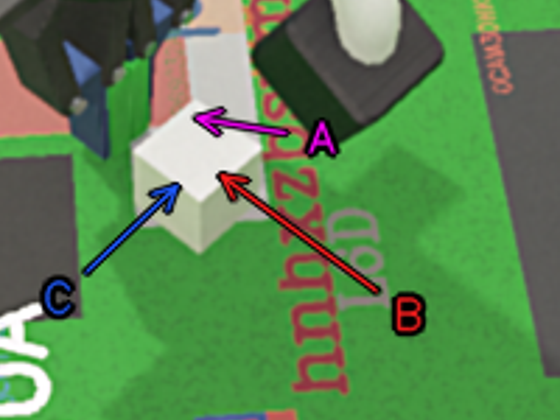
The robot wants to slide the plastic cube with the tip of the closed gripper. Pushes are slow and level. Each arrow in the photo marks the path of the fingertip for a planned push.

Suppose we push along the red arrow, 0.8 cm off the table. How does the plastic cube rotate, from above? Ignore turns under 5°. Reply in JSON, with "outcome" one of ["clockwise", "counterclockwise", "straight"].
{"outcome": "counterclockwise"}
